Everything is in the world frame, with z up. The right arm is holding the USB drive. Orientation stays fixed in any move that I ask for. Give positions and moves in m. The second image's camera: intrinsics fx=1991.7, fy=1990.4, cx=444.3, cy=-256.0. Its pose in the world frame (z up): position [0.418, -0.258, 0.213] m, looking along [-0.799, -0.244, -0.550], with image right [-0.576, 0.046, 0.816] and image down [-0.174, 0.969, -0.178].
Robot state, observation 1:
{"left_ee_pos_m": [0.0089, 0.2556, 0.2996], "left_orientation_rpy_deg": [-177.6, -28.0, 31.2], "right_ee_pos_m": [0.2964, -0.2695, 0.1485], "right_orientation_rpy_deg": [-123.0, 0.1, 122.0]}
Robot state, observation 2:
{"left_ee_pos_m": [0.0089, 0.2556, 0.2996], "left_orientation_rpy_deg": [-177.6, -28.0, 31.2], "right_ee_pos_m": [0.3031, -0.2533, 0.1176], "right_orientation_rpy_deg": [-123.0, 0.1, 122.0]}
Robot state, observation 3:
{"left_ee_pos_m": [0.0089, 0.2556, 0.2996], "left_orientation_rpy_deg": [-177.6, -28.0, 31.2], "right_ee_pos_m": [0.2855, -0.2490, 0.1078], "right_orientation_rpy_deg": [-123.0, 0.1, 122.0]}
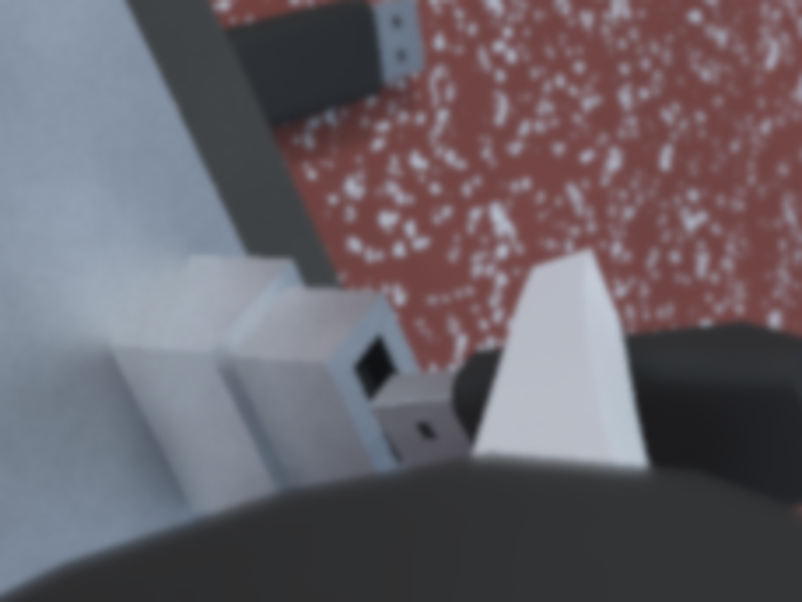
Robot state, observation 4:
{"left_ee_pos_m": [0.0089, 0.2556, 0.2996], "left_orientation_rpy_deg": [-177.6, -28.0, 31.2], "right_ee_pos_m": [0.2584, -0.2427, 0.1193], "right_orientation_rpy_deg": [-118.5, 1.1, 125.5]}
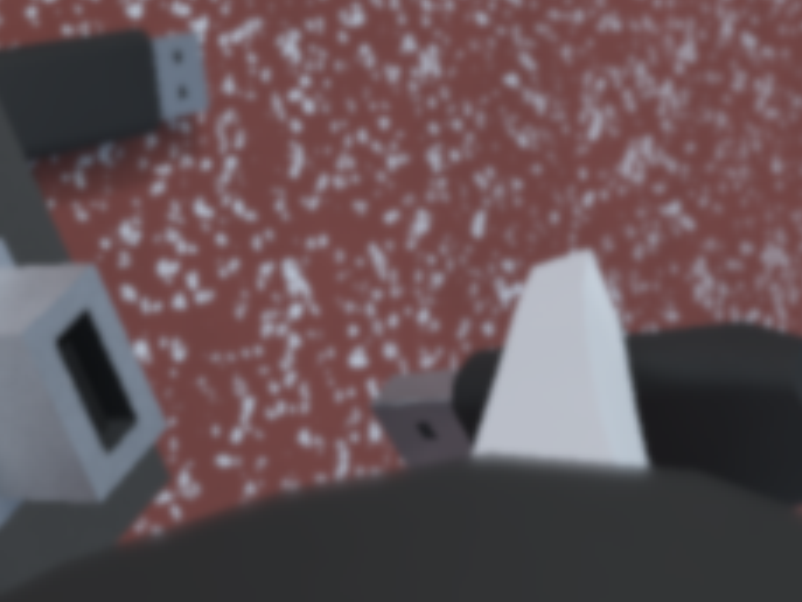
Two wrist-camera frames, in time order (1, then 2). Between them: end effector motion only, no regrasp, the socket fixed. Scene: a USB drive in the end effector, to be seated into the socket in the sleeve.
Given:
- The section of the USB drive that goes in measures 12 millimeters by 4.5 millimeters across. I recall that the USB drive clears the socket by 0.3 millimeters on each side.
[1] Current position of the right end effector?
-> [0.2584, -0.2427, 0.1193]

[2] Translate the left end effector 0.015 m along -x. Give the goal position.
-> [-0.0061, 0.2556, 0.2996]
